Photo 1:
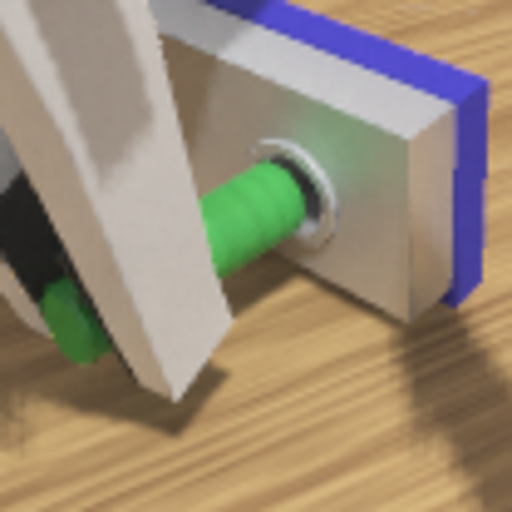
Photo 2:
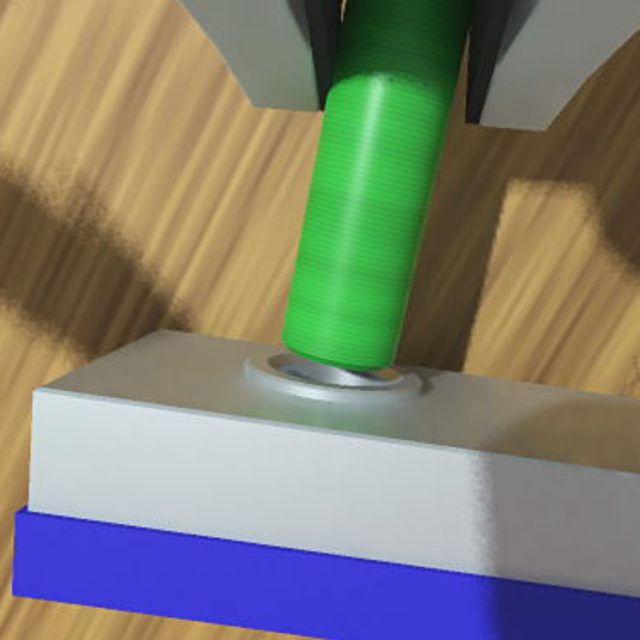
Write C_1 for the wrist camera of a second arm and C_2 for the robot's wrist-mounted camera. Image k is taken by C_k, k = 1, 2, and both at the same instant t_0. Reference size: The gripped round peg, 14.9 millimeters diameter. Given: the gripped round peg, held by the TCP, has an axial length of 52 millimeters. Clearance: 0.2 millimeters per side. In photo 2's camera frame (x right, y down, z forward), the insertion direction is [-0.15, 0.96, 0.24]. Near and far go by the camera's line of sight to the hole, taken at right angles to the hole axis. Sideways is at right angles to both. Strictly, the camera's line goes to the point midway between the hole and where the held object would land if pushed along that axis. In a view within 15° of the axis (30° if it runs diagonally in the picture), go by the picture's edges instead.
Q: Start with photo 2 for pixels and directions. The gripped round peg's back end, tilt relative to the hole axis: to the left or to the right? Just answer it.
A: right
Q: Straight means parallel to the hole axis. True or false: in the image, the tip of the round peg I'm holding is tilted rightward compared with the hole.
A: False
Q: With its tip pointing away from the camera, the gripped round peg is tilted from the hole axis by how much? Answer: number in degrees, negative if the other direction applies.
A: 1
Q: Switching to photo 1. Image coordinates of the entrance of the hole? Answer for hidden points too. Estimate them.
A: x=287, y=195
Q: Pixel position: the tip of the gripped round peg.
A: x=281, y=195
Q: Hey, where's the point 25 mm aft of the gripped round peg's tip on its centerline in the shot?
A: x=183, y=255
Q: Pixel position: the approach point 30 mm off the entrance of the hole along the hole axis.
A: x=179, y=274
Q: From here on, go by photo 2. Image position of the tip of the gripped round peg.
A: x=336, y=356
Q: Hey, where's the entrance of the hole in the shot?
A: x=335, y=368
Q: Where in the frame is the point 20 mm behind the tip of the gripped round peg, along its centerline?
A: x=368, y=202
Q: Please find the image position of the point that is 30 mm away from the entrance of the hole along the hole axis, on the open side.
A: x=364, y=132
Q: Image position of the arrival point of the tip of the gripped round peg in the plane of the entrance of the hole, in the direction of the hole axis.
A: x=334, y=370
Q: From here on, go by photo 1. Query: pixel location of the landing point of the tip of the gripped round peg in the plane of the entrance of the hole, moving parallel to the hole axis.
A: x=287, y=190
